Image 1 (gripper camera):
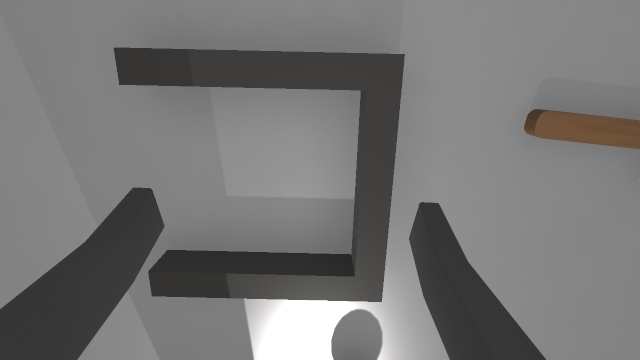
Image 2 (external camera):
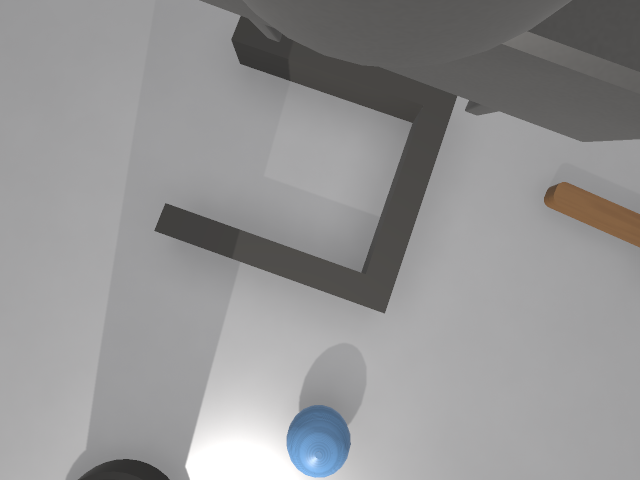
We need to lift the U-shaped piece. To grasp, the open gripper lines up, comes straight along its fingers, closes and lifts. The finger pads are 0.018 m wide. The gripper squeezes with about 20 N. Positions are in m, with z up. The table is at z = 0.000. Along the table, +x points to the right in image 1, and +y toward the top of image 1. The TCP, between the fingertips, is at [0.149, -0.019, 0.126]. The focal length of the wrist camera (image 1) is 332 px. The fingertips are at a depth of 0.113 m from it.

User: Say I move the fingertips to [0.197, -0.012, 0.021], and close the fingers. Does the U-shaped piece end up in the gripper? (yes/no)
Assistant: yes
